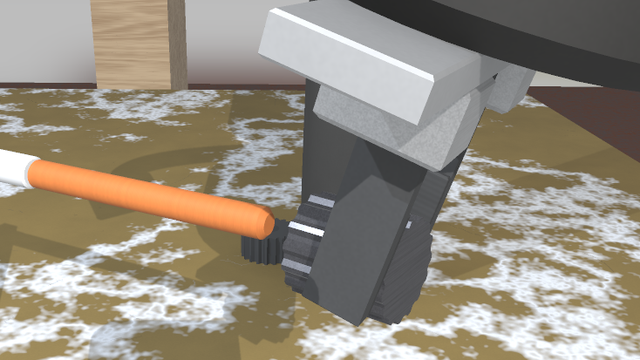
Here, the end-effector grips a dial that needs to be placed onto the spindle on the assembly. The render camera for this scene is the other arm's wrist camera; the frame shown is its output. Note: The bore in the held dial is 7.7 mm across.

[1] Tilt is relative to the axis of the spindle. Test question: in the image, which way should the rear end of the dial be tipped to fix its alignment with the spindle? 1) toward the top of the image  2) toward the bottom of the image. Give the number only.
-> 1
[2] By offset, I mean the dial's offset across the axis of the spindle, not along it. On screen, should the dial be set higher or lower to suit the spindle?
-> higher
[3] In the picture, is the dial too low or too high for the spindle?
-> It's too low in the picture.
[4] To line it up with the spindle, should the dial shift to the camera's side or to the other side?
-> the other side
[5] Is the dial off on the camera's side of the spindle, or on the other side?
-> the camera's side
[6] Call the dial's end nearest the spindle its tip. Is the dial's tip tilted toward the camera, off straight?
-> No.
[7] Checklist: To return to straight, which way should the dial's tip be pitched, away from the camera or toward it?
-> The tip should be pitched 5° toward the camera.
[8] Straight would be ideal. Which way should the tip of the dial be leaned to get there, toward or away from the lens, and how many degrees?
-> Toward the lens, 5°
